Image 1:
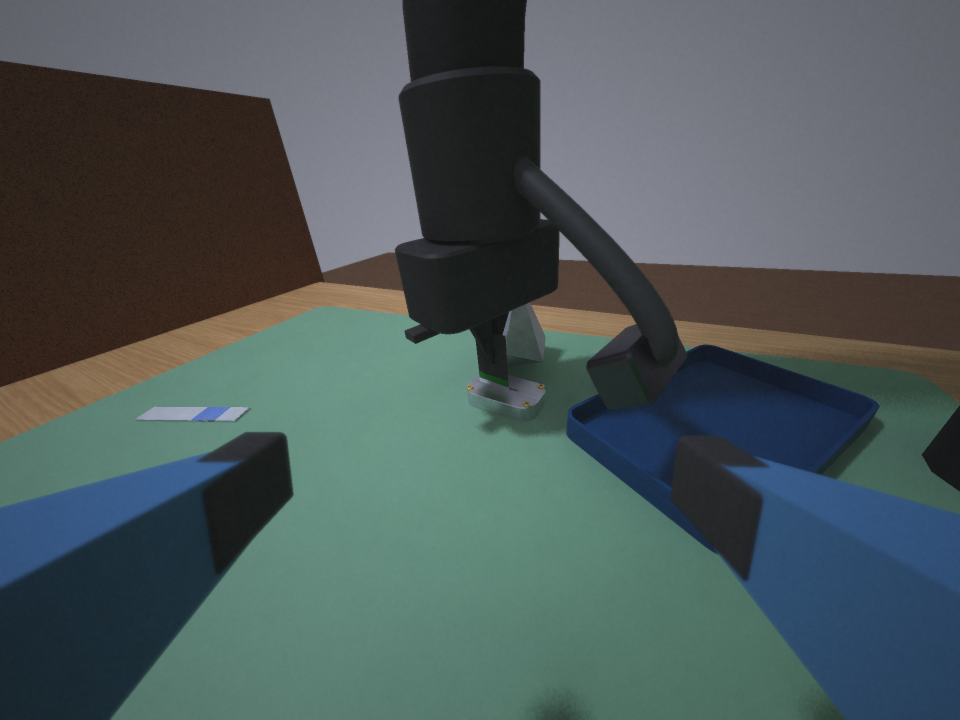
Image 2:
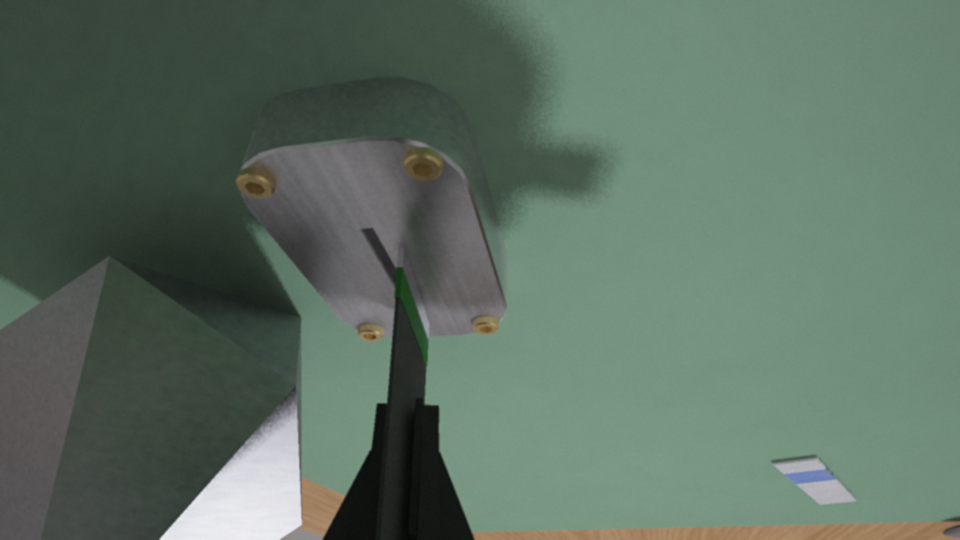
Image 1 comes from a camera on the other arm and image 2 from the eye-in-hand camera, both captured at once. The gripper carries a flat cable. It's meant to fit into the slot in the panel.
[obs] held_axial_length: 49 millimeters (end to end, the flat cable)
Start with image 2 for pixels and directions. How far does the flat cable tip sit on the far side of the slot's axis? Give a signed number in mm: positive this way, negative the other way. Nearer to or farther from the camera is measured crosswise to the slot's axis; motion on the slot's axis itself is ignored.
+4

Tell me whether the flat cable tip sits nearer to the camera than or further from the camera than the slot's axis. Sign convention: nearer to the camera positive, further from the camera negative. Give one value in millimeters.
-4

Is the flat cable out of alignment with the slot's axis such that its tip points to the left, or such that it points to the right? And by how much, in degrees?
Left, 2 degrees

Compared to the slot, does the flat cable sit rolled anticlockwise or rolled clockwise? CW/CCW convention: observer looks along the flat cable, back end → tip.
Clockwise

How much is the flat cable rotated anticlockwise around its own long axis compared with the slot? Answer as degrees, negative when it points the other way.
-6

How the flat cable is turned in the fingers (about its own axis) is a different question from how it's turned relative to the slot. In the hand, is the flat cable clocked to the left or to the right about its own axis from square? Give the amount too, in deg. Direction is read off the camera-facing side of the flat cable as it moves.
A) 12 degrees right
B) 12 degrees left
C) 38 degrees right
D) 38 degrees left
B

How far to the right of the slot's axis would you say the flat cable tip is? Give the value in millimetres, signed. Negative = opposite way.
+4

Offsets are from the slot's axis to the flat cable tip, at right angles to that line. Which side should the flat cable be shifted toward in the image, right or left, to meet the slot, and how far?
Left, 4 mm
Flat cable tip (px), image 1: (494, 385)
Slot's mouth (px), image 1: (501, 386)
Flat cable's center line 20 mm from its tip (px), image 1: (492, 365)
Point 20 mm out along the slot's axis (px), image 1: (500, 364)
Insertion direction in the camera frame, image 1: [0.07, 0.87, 0.48]
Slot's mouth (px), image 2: (393, 275)
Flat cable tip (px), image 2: (415, 289)
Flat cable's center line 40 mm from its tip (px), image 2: (402, 506)
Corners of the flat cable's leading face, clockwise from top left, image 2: (398, 248), (404, 248), (429, 323), (424, 323)
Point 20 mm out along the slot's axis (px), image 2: (380, 373)
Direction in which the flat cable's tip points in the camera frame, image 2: [-0.01, -0.84, 0.55]
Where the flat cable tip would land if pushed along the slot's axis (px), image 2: (415, 287)
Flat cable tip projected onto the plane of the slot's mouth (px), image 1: (494, 386)
